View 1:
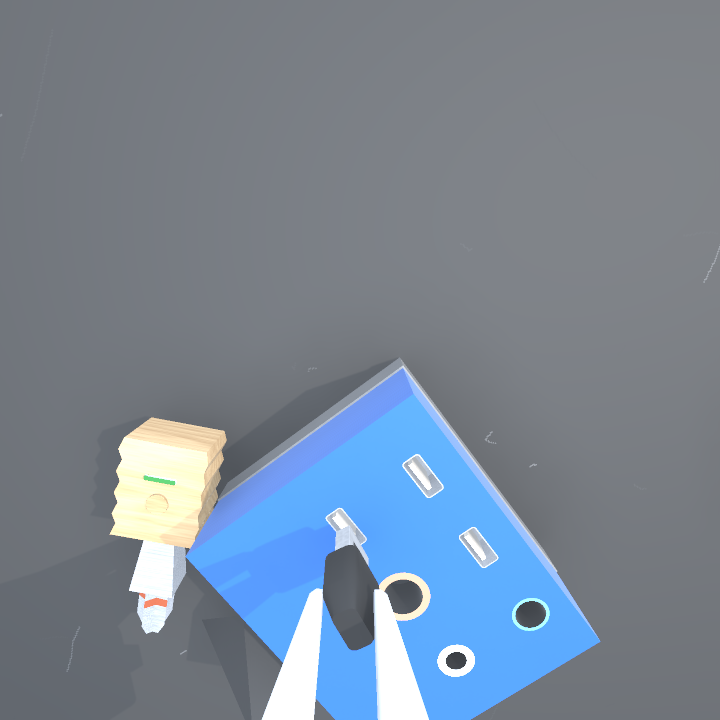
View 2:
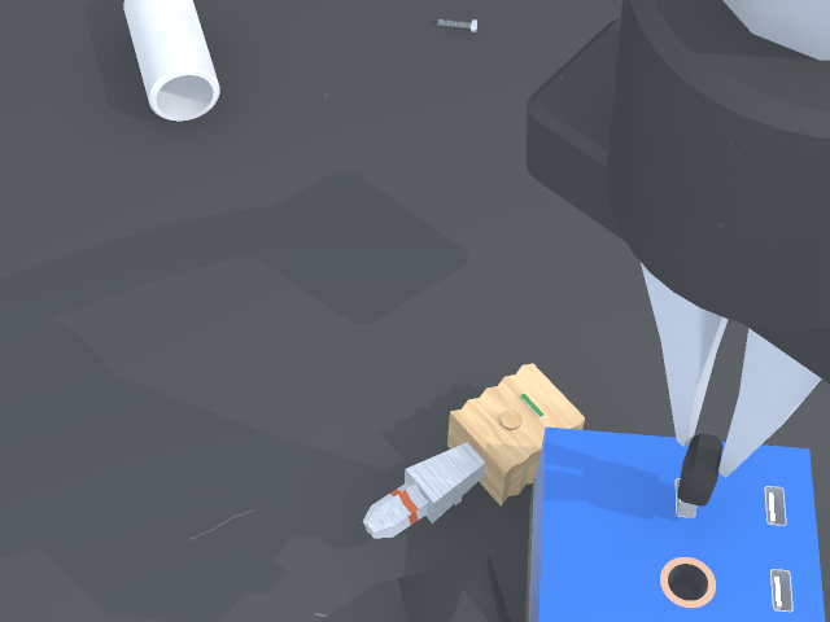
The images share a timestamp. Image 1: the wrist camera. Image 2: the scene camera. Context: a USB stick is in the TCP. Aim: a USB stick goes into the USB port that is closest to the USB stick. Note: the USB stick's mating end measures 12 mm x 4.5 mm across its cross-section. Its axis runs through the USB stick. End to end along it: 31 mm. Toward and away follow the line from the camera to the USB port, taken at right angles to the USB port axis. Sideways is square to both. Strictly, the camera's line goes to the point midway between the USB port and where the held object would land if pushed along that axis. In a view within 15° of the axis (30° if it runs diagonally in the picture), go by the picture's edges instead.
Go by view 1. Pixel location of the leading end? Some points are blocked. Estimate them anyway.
[352, 544]
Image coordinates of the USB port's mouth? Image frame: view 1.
[346, 528]
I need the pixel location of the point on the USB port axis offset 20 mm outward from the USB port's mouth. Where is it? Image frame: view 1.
[344, 572]
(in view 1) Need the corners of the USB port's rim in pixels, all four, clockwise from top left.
[325, 517], [340, 508], [366, 539], [352, 549]
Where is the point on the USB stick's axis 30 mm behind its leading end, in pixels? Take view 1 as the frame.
[352, 625]
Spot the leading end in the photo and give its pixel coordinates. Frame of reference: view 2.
[688, 499]
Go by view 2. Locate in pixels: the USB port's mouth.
[685, 498]
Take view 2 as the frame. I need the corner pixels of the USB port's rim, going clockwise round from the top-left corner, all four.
[676, 479], [693, 480], [694, 517], [677, 515]
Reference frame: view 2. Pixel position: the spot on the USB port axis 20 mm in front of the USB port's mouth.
[697, 465]
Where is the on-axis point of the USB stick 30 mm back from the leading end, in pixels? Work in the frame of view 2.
[707, 452]
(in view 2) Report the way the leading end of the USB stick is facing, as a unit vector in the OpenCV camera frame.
[-0.02, 0.56, 0.83]
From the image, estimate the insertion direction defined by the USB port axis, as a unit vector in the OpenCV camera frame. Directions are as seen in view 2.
[-0.02, 0.59, 0.81]
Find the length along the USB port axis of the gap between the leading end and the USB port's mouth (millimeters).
4.4 mm
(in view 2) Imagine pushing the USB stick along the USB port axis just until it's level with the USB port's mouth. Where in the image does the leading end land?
[685, 506]
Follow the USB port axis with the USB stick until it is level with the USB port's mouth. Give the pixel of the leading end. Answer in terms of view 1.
[352, 535]
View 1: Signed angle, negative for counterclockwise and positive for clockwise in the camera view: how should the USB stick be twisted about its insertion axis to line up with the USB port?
-10°
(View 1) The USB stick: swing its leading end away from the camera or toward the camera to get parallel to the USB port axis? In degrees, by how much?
Away, 1 deg
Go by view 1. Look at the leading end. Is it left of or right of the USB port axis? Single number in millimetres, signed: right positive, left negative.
+1.9
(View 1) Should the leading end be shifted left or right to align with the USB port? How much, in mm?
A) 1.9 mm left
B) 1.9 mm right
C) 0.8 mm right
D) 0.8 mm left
A
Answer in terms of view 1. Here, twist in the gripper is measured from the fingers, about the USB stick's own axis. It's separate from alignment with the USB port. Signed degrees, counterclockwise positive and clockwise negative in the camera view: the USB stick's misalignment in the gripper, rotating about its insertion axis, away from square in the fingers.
28°
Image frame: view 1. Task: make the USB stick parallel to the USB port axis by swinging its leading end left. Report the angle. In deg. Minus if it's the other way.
-1
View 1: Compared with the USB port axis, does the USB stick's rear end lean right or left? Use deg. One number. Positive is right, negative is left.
+1
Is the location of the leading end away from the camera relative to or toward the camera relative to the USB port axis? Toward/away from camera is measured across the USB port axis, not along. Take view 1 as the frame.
Away
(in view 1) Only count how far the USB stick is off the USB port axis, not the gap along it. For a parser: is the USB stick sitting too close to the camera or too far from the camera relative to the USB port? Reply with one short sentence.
It is too far from the camera.
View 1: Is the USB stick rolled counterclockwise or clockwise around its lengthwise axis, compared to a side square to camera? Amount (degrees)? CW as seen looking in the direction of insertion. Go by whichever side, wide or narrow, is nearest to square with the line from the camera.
Counterclockwise, 27 deg
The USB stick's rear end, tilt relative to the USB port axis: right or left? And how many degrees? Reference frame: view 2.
Right, 1 deg
